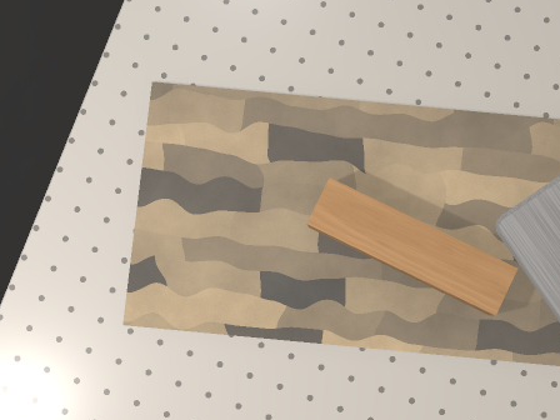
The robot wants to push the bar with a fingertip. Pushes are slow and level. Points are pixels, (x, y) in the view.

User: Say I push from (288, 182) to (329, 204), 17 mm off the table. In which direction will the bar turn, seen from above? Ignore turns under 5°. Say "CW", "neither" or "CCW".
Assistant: neither
